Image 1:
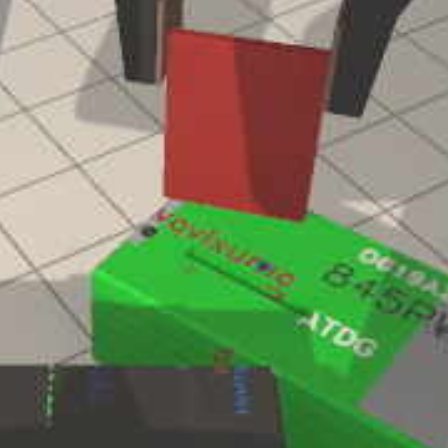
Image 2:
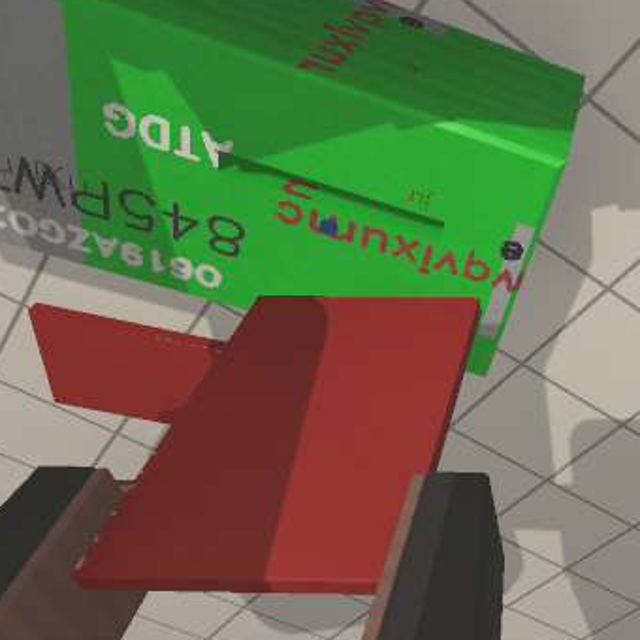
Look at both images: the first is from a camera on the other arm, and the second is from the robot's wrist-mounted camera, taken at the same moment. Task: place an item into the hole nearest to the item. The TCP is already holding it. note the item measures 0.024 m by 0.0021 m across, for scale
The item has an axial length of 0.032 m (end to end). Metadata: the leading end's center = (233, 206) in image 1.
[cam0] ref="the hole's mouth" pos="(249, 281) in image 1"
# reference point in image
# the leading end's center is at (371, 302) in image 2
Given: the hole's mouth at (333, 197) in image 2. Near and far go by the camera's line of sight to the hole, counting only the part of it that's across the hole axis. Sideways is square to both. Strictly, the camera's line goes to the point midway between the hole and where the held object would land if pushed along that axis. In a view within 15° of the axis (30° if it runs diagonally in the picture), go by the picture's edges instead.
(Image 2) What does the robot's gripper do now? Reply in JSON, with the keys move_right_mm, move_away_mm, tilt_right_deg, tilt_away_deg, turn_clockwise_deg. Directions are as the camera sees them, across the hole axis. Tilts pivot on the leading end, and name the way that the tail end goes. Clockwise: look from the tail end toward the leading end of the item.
{"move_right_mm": -9.0, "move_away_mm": -3.7, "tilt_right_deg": -1, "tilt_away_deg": 0, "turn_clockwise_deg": 21}

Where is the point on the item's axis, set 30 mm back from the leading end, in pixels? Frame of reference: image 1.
(248, 53)

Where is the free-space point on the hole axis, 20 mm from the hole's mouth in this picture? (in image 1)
(262, 190)

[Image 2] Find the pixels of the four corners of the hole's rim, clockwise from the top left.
(218, 150), (444, 222), (439, 241), (217, 171)

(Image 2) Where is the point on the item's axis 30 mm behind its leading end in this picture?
(248, 561)

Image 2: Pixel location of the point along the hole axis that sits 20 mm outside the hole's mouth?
(251, 316)

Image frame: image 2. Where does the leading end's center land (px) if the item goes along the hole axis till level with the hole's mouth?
(394, 257)

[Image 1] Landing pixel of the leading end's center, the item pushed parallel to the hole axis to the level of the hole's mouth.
(229, 242)

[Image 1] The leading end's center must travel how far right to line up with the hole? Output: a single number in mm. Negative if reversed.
+4

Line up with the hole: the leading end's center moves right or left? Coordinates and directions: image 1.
right
